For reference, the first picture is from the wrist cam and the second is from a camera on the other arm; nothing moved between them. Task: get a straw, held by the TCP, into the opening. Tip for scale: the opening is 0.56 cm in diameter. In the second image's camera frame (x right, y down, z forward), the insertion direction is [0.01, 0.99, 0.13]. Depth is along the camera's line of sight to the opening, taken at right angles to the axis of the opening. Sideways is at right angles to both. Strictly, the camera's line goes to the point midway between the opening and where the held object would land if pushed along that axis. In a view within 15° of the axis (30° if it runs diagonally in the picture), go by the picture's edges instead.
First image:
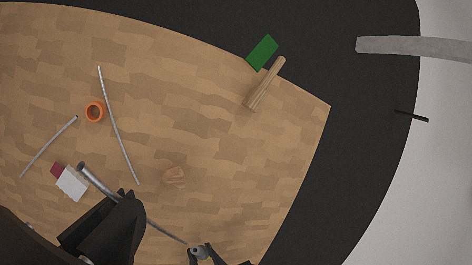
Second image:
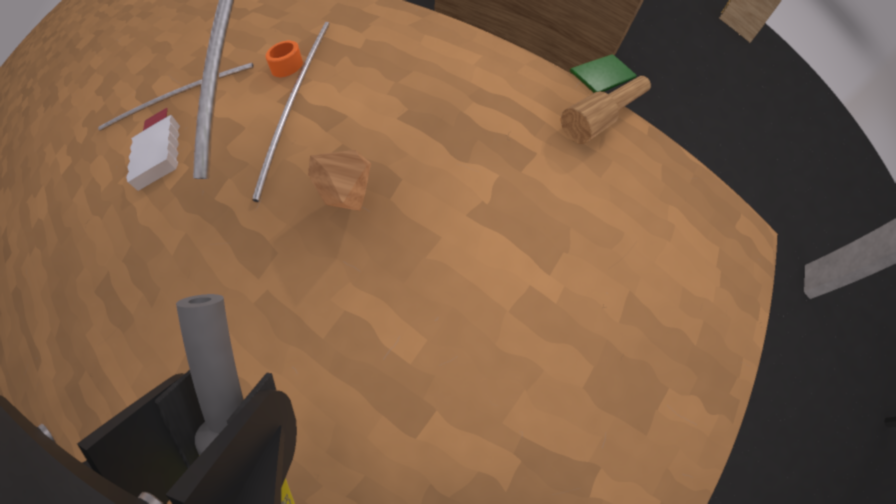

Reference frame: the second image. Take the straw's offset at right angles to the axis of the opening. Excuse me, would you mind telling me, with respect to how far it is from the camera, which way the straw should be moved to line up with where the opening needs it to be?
Nearer the camera
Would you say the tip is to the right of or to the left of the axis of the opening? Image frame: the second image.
right
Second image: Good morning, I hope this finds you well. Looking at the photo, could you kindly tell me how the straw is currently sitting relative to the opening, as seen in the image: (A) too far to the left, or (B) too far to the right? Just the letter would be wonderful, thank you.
B
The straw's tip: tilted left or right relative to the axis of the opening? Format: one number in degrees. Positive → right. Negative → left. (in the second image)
-1
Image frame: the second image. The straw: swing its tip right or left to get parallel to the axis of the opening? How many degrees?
right, 1°
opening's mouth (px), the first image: (194, 250)
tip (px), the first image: (185, 243)
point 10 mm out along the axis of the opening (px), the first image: (192, 249)
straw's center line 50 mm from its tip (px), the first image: (169, 234)
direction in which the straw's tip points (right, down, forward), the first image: [0.01, 0.67, 0.74]
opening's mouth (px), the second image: (199, 300)
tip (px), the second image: (201, 178)
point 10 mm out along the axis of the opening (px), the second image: (194, 255)
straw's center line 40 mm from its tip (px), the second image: (221, 20)
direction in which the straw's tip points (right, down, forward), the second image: [-0.02, 0.99, 0.14]
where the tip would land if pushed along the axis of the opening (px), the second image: (209, 293)
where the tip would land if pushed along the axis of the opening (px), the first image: (192, 246)
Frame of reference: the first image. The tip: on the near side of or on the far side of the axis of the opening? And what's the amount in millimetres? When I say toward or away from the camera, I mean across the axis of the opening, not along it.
far side, 5.1 mm
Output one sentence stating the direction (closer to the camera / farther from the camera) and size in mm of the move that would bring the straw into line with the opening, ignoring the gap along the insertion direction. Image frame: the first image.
Move it 5.1 mm closer to the camera.
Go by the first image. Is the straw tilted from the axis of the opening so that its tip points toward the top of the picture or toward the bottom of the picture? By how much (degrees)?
down, 1°
